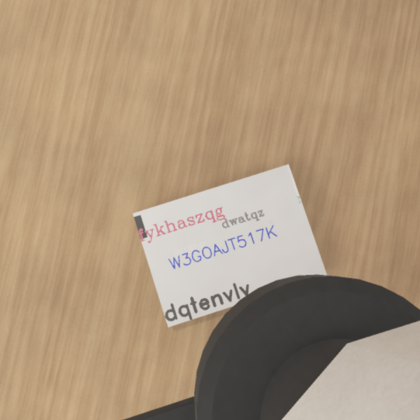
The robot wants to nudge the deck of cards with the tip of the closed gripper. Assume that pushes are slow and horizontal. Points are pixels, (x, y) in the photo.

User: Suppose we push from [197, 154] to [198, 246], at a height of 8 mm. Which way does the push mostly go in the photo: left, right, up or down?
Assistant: down

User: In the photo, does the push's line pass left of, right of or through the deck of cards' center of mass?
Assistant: Left of it

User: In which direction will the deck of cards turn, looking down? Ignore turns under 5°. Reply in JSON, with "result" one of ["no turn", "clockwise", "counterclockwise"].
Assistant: {"result": "counterclockwise"}
